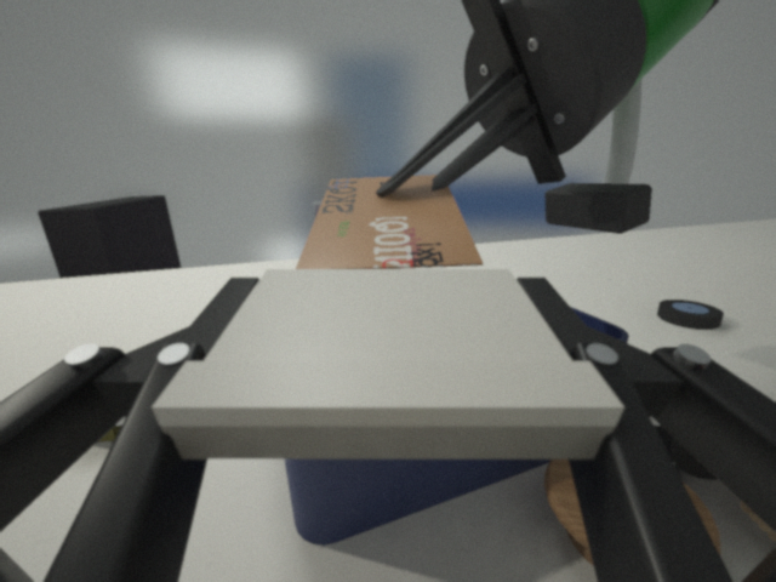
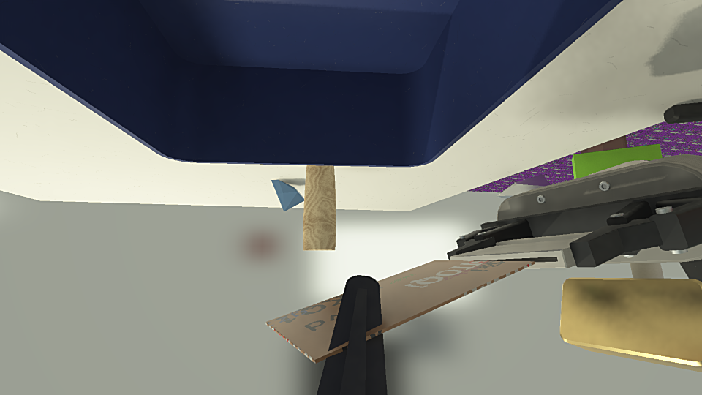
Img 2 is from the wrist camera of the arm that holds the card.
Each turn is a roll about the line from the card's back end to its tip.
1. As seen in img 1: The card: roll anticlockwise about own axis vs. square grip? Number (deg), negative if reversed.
-30
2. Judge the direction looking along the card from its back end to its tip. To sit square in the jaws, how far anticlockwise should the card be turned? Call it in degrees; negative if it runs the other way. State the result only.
-30
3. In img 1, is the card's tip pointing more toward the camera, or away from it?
Toward
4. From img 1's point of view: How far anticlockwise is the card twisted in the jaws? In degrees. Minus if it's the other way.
-30
